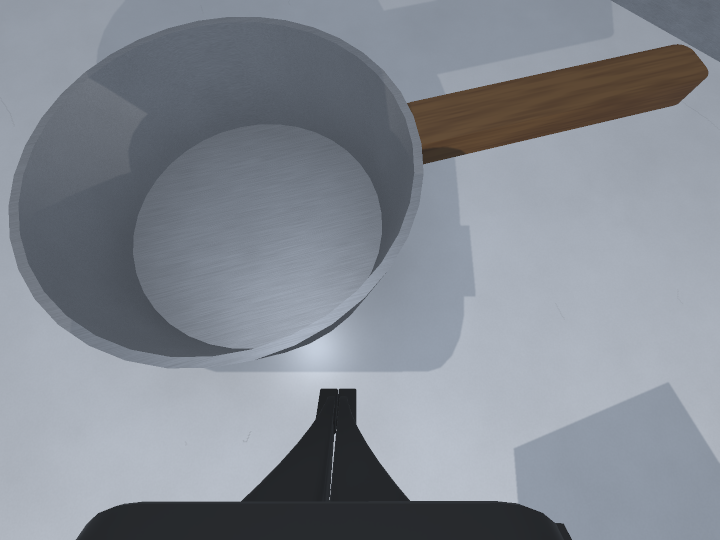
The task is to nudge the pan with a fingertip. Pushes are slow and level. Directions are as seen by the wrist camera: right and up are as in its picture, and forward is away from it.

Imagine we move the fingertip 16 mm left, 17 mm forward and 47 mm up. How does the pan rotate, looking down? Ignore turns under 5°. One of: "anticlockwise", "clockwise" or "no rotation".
no rotation

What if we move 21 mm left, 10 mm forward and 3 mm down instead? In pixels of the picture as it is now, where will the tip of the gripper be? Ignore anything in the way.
(292, 392)

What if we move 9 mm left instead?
(317, 394)
